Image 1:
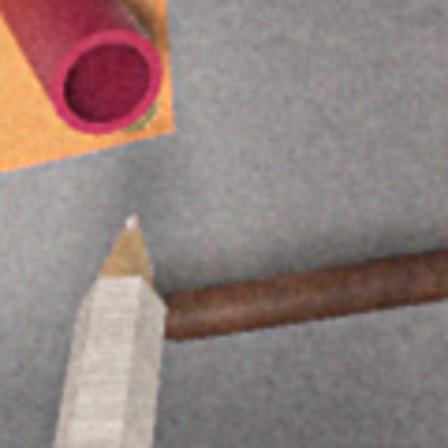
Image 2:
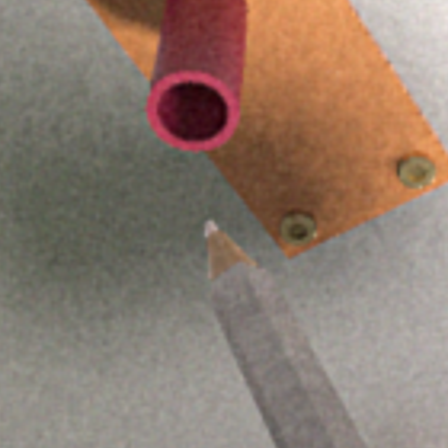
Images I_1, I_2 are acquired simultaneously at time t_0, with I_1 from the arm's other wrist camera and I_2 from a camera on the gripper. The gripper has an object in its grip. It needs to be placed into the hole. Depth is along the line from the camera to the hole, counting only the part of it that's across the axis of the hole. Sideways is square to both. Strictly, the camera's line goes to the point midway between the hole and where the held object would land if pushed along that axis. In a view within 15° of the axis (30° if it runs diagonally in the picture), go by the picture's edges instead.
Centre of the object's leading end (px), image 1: (134, 217)
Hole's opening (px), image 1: (106, 83)
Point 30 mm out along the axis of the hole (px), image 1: (185, 204)
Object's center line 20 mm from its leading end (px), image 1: (119, 324)
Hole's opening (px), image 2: (192, 112)
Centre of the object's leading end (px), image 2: (207, 222)
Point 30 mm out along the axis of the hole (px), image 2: (174, 242)
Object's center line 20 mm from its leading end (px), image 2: (247, 303)
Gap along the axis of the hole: 29.8 mm
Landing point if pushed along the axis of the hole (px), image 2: (222, 94)
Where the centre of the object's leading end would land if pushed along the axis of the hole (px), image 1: (62, 96)
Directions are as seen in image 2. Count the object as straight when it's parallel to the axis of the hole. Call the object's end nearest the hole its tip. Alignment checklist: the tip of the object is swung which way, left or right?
left
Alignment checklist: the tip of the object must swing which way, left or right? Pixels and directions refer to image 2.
right
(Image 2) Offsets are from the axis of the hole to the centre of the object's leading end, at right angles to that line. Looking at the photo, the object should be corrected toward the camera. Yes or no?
No
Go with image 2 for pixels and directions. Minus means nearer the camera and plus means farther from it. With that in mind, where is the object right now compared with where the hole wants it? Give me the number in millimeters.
-3.5 mm
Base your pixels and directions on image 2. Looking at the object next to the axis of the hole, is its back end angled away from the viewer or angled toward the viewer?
Toward
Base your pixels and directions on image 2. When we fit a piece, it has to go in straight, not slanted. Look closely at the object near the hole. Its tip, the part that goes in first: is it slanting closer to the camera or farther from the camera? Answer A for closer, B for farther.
B
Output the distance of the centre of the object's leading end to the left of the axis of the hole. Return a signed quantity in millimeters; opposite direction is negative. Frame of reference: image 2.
-3.7
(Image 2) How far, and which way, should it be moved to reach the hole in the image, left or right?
3.7 mm left
